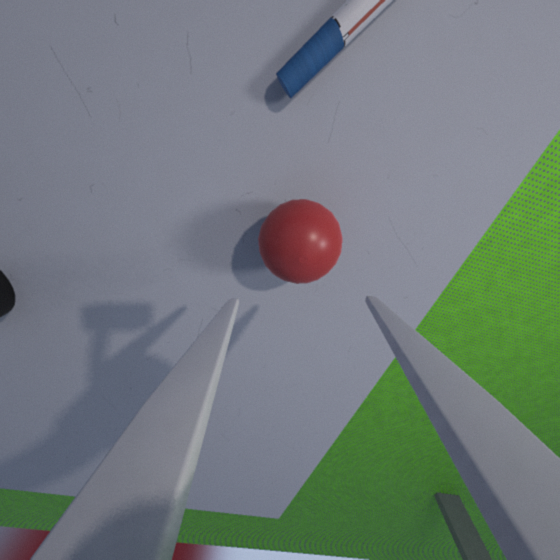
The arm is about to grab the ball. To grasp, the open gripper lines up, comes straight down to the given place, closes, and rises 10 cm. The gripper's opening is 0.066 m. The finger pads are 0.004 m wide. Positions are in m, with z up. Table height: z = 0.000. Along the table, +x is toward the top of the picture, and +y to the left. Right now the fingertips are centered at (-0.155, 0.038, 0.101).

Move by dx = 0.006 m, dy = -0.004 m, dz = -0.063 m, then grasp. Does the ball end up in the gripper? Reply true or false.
true

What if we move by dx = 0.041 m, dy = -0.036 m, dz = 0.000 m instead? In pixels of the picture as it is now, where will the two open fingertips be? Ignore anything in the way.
(314, 223) and (465, 220)

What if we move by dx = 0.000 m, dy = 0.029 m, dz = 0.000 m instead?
(183, 300) and (310, 298)

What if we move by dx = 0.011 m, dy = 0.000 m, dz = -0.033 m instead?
(245, 256) and (351, 254)
